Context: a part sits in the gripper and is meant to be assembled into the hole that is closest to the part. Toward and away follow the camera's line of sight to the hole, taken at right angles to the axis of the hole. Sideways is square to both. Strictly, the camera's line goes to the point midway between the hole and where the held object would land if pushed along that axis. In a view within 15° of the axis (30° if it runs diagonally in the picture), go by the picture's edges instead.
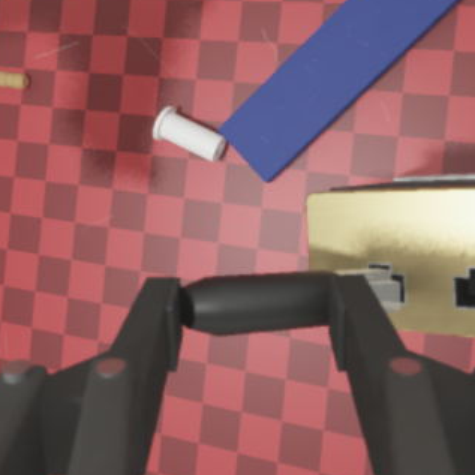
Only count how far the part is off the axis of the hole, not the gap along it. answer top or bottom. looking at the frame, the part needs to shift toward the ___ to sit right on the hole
top
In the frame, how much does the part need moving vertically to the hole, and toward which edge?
1.6 mm, toward the top edge
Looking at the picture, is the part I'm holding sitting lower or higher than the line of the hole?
lower
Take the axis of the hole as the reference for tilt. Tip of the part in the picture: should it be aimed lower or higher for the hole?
higher
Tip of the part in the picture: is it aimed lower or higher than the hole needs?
lower
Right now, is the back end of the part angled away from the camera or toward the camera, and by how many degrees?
Away from the camera, 29.8 degrees
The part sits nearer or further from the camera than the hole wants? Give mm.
Nearer, 1.7 mm.
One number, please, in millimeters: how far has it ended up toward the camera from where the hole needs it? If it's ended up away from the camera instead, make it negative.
+1.7 mm
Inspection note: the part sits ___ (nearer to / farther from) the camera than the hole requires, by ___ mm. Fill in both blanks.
Nearer to, 1.7 mm
